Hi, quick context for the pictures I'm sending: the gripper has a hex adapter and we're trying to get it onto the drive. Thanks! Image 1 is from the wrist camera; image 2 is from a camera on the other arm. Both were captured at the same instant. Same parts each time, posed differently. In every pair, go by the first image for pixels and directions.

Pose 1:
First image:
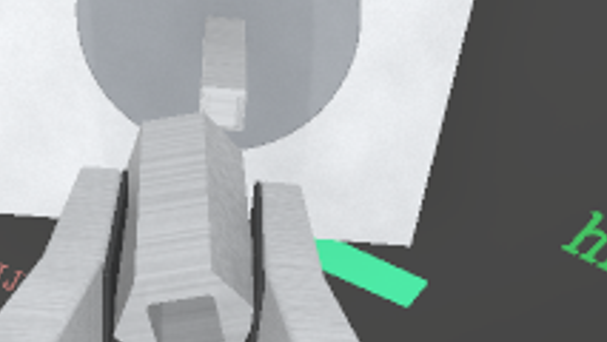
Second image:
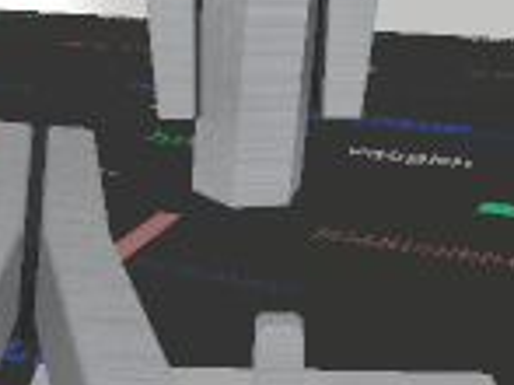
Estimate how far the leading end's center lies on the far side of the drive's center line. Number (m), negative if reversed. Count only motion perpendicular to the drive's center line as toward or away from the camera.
-0.0034
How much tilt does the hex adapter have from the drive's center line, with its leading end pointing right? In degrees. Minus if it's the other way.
-3
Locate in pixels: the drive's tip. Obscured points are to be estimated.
(222, 113)
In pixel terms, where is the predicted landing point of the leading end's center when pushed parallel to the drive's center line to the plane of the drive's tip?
(189, 96)
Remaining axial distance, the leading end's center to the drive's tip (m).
0.0266 m

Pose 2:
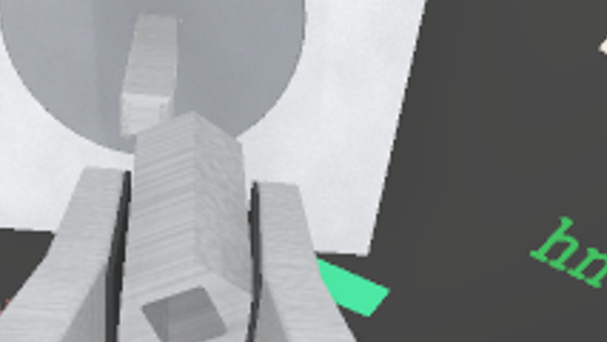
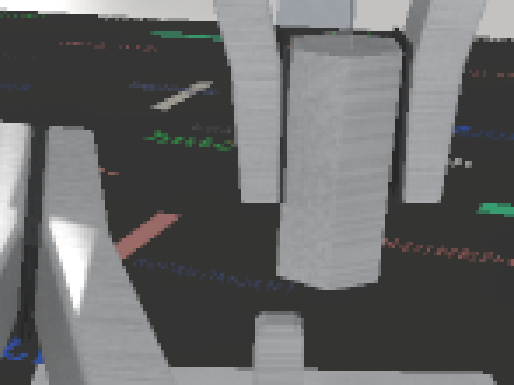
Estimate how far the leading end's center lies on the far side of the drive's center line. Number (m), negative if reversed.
0.0008
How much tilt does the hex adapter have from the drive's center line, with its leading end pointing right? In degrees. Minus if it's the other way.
-2
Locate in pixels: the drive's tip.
(144, 122)
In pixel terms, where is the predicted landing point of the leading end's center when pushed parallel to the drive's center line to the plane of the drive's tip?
(189, 131)
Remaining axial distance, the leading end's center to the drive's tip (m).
0.0118 m
